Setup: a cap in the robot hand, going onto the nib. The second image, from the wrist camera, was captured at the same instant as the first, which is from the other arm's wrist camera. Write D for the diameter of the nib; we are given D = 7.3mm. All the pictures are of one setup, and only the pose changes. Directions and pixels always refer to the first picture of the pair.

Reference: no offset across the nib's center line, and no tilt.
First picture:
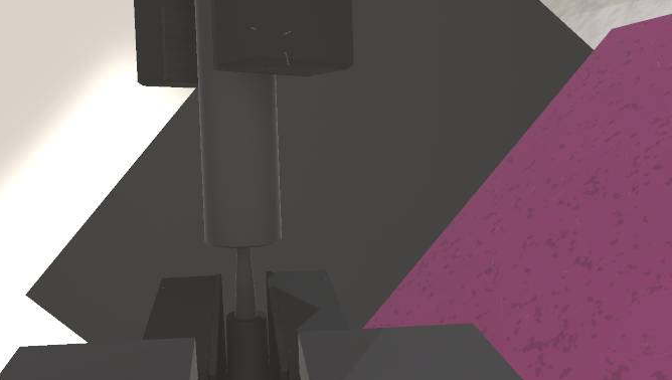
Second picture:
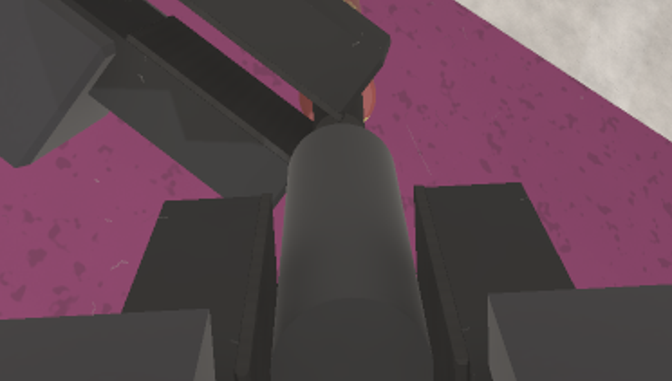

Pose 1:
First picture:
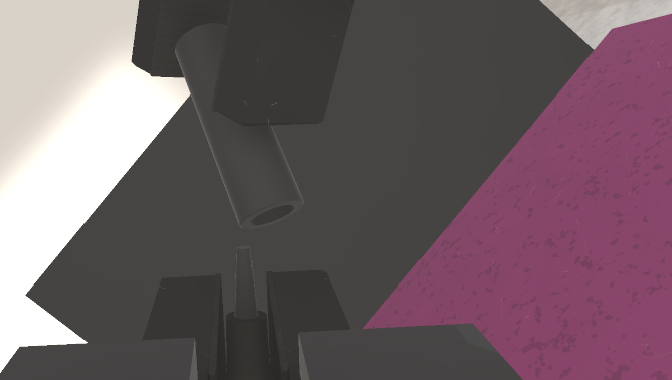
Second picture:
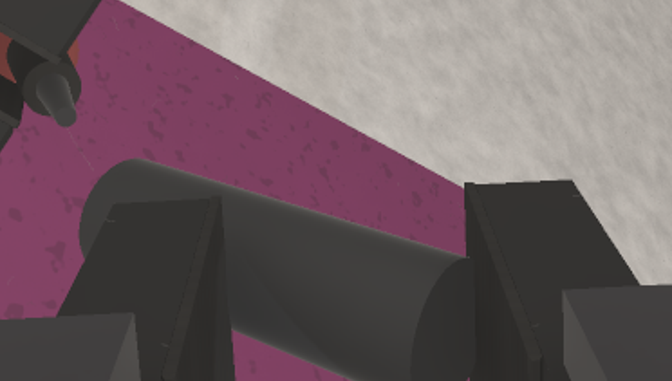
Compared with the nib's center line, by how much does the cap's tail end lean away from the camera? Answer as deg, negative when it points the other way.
+24.2

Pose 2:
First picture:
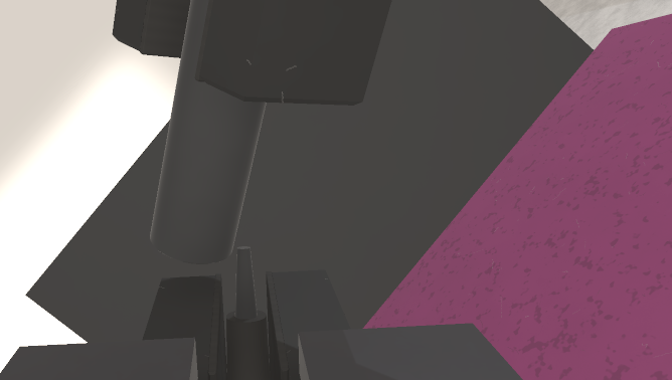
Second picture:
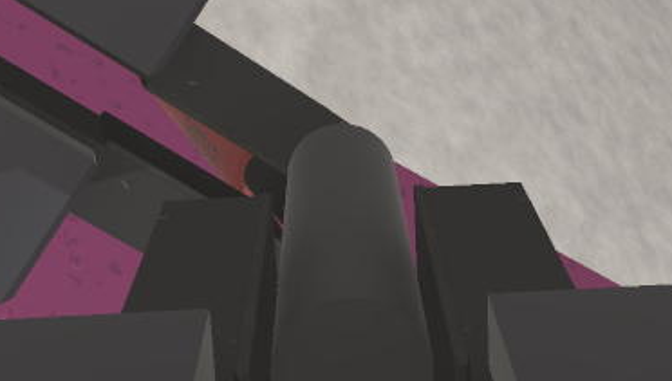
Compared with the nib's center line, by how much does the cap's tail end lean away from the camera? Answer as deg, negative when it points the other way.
-17.3

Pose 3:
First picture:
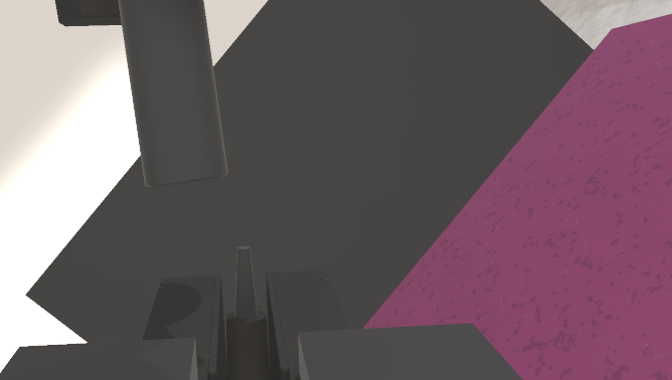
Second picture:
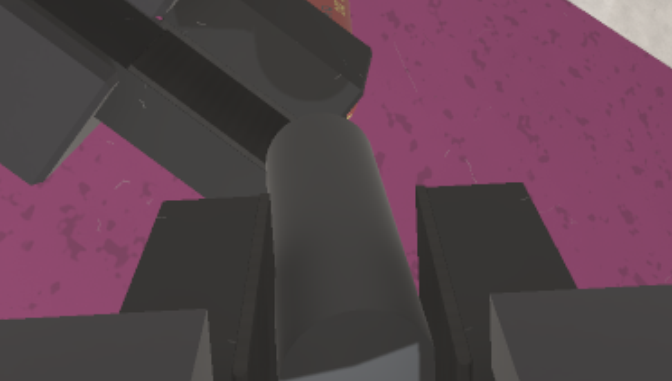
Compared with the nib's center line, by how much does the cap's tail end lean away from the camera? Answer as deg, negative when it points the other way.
+1.3

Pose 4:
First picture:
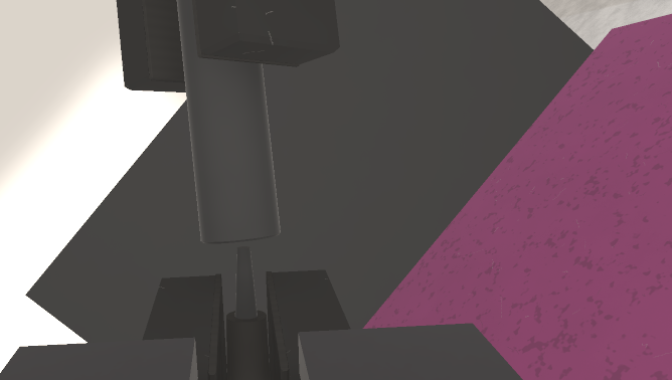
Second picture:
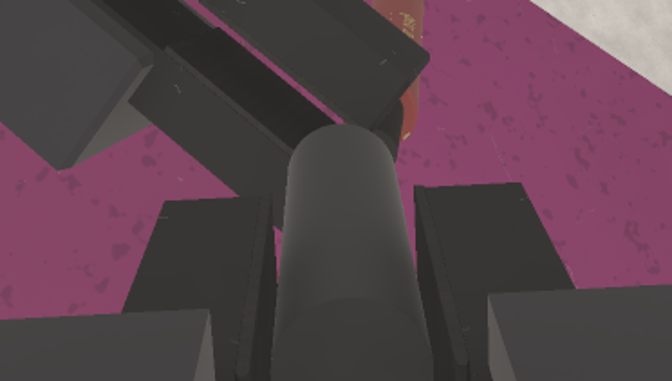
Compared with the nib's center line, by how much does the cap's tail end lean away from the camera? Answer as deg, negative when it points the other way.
+5.4

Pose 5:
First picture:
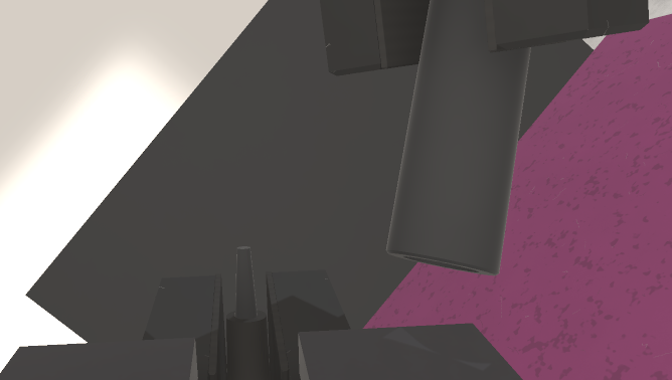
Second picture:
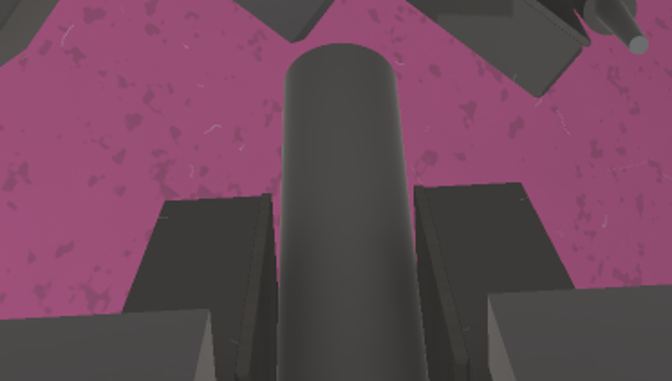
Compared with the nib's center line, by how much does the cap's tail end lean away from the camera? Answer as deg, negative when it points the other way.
+13.7
